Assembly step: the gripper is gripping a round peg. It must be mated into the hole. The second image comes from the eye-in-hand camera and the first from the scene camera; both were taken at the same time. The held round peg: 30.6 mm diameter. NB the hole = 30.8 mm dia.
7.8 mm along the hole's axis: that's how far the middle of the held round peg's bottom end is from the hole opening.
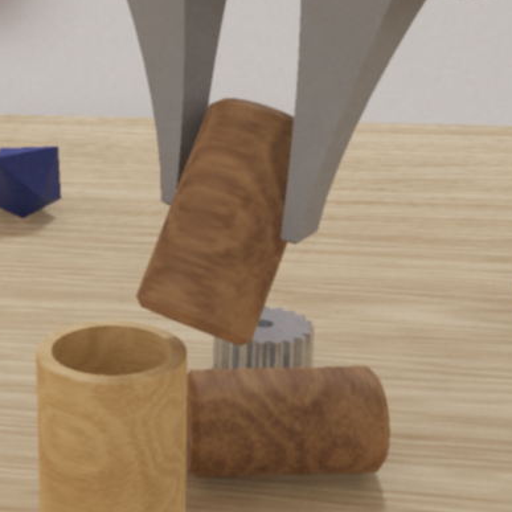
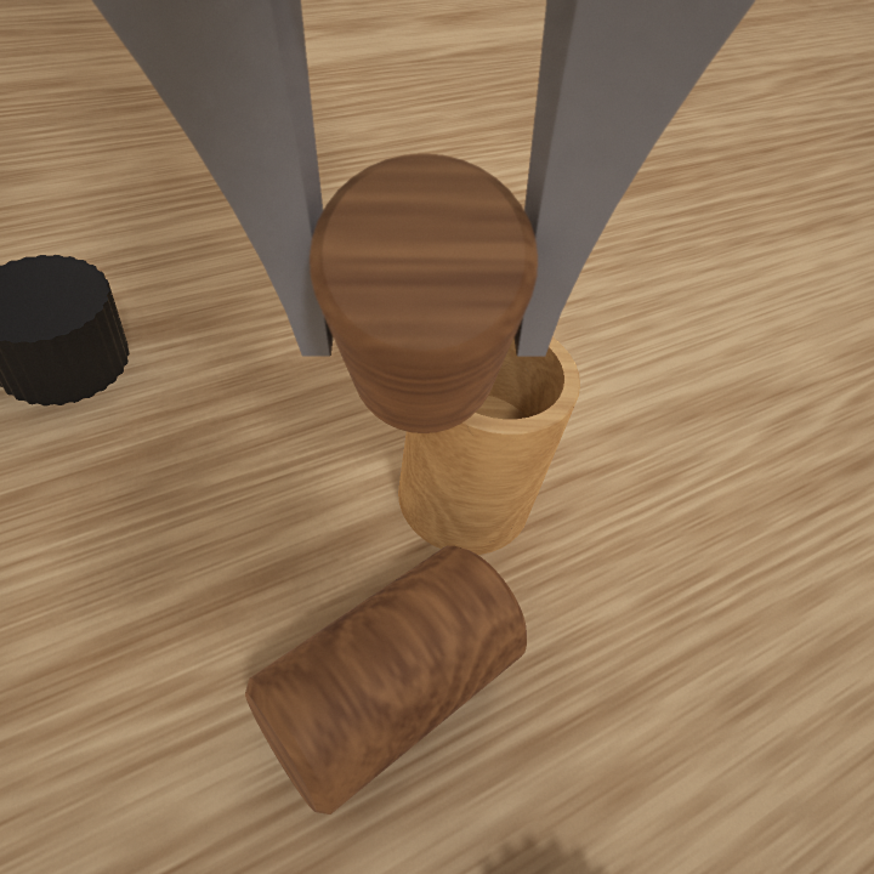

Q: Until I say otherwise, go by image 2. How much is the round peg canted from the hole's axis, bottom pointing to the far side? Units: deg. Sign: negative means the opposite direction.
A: 30
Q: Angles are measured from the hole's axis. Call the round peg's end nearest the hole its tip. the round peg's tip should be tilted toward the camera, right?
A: yes
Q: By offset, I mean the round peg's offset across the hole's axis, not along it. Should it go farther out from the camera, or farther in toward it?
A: Farther out from the camera, 11 mm.
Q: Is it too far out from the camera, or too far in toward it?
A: Too far in toward the camera, 11 mm.
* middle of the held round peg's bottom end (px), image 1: (190, 326)
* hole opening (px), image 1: (111, 349)
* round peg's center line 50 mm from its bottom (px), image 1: (259, 141)
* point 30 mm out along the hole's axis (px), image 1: (111, 236)
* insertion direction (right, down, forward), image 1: [0.01, 0.97, 0.22]
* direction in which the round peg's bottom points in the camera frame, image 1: [-0.37, 0.92, -0.14]
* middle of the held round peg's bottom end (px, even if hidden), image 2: (423, 363)
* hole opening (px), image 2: (498, 368)
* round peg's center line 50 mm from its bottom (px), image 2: (423, 270)
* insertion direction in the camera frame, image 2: [-0.11, 0.63, 0.77]
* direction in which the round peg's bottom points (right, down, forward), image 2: [0.00, 0.16, 0.99]
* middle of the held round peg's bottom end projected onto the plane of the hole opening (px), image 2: (420, 388)
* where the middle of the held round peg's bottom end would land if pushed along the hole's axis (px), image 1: (189, 355)
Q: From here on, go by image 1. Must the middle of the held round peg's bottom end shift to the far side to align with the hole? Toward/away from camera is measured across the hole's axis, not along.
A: yes
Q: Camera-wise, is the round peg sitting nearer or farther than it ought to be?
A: nearer
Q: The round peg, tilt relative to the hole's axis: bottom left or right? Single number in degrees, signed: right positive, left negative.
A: -21
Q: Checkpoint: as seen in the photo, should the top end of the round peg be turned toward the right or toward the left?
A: left
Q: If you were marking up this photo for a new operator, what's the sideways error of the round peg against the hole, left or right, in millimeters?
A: Right, 20 mm
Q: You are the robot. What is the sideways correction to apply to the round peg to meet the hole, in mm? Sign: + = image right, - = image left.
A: -20 mm
